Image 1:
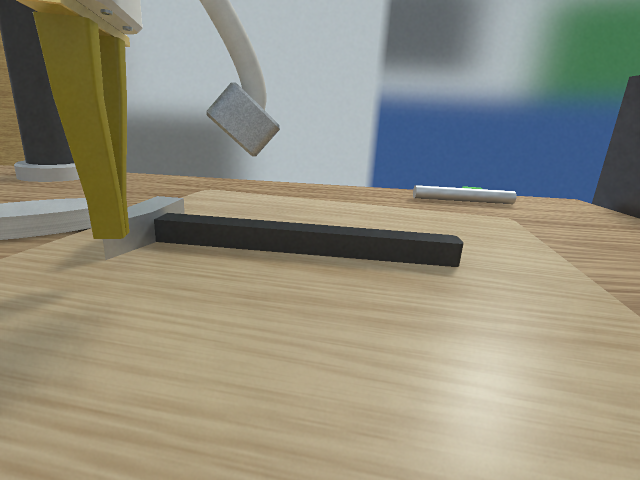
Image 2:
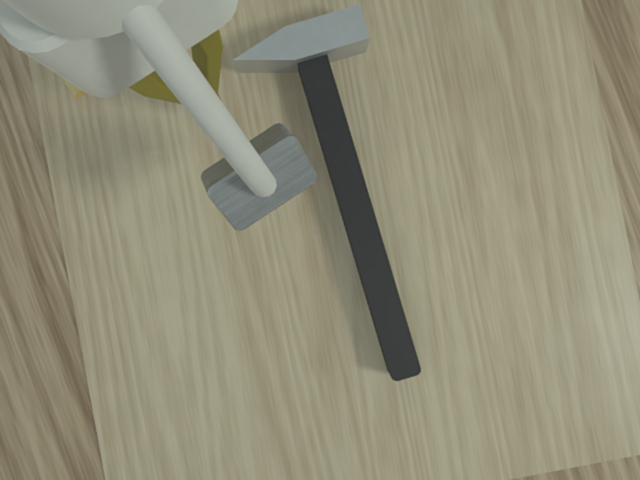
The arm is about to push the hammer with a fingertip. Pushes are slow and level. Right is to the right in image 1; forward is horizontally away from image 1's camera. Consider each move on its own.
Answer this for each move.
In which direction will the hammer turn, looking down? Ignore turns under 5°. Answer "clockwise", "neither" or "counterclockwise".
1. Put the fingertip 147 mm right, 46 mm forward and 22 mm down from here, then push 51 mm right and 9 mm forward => neither
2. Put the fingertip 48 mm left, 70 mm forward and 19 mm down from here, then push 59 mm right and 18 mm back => counterclockwise
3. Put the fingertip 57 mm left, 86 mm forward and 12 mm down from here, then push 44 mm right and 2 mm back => neither
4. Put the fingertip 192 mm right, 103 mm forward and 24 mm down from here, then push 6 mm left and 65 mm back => clockwise
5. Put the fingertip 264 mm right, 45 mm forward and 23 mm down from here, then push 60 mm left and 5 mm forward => neither
